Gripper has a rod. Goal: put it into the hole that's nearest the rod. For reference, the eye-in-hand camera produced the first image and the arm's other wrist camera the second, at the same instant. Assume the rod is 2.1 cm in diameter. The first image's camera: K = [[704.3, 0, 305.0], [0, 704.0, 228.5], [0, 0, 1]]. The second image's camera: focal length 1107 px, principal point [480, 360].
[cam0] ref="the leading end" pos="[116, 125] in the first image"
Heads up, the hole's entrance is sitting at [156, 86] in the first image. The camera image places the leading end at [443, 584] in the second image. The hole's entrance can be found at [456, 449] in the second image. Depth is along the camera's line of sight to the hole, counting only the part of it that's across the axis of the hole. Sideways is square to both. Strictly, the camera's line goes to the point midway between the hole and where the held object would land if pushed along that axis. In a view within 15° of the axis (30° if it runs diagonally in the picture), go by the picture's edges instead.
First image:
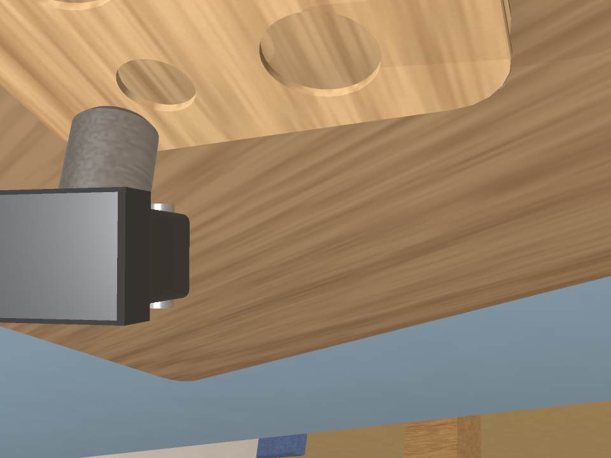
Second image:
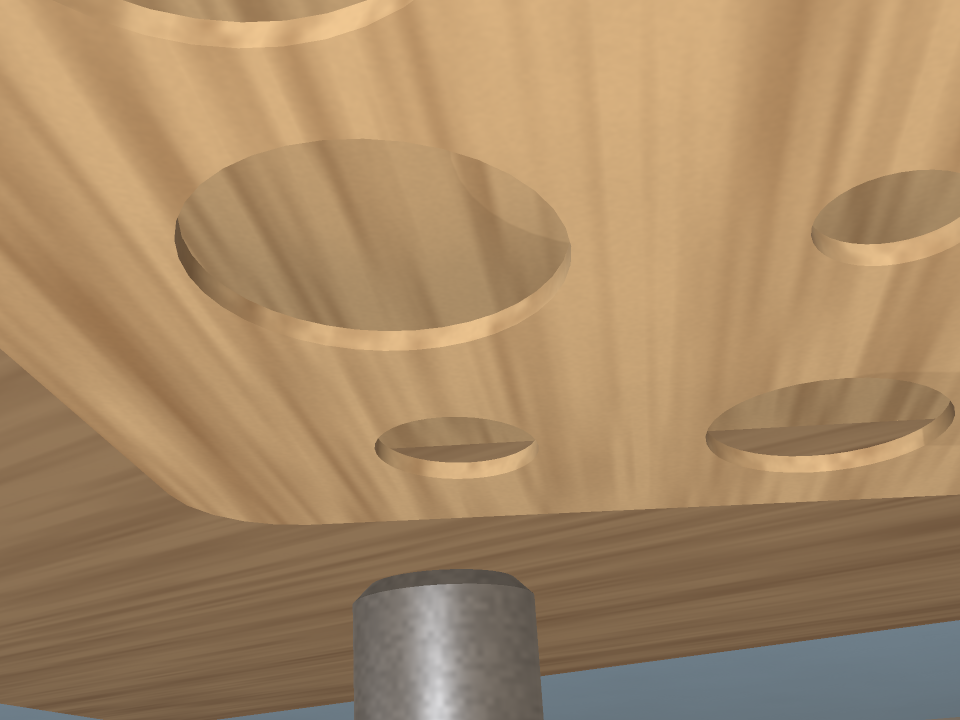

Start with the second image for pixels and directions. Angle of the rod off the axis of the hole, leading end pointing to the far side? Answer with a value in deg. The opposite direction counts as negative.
-5

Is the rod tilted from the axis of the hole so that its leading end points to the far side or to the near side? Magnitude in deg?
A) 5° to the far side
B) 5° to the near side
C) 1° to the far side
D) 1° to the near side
B

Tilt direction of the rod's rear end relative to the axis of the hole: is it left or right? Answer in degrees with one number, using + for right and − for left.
+3

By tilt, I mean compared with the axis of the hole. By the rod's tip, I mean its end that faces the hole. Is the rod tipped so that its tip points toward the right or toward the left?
Its tip points toward the left.

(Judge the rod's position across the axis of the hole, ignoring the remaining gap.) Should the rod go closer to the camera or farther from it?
Farther

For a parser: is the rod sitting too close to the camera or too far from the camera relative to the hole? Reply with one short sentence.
It is too close to the camera.
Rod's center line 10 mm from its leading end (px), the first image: [110, 160]
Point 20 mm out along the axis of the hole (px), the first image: [140, 146]
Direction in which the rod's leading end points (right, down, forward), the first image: [0.04, -0.91, 0.41]
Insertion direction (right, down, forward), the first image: [0.11, -0.88, 0.47]
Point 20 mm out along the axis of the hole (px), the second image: [455, 598]
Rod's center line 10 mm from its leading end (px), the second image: [447, 672]
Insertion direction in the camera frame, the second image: [0.00, -0.89, 0.45]
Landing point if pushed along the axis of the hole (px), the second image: [445, 418]
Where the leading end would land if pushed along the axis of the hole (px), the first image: [135, 60]

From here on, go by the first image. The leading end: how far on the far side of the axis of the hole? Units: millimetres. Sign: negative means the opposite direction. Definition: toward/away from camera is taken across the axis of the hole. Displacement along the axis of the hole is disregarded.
-8.1
